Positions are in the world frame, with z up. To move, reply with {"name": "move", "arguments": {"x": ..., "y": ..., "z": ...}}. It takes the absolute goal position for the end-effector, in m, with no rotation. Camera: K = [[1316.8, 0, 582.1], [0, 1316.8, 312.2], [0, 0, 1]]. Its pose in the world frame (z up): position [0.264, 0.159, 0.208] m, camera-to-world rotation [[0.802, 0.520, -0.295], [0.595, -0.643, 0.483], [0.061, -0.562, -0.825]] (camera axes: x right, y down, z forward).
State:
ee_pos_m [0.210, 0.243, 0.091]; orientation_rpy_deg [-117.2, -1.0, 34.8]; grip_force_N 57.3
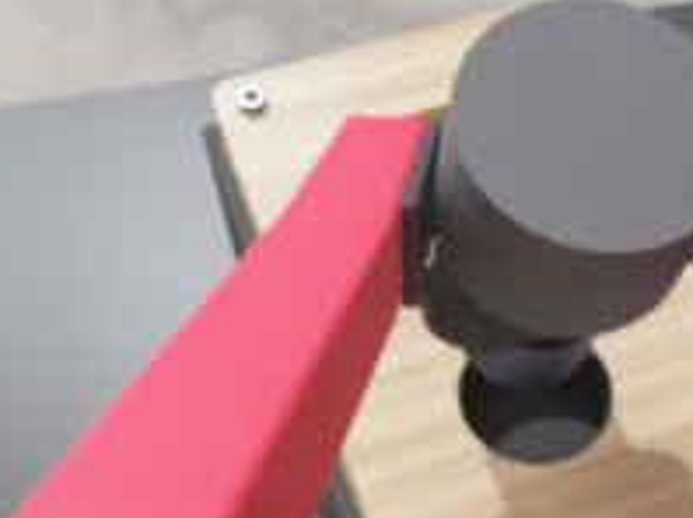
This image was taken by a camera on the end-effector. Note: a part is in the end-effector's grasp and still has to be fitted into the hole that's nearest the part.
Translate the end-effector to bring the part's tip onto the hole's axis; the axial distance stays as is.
{"name": "move", "arguments": {"x": 0.215, "y": 0.241, "z": 0.091}}
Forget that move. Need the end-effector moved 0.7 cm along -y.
{"name": "move", "arguments": {"x": 0.210, "y": 0.236, "z": 0.091}}
